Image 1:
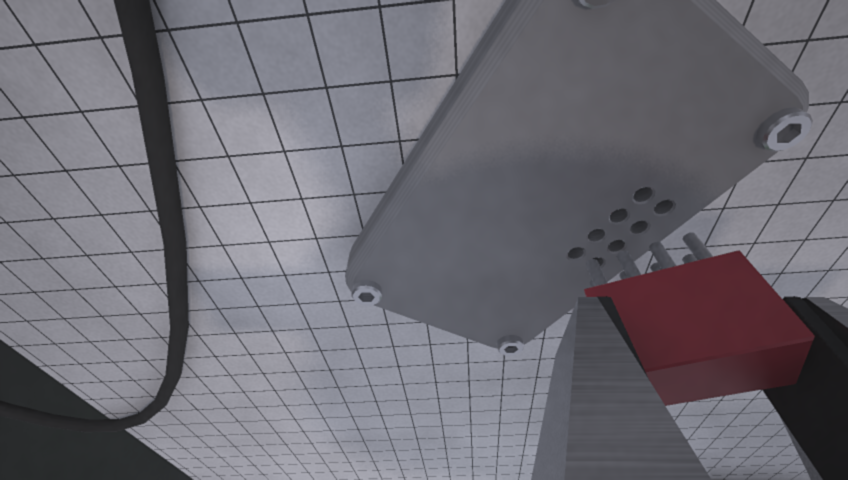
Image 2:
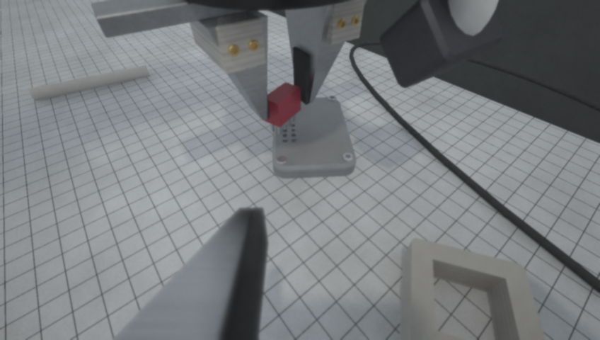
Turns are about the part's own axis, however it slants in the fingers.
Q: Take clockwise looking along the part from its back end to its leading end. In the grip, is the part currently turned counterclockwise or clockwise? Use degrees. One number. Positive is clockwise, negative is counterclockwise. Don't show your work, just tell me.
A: -23
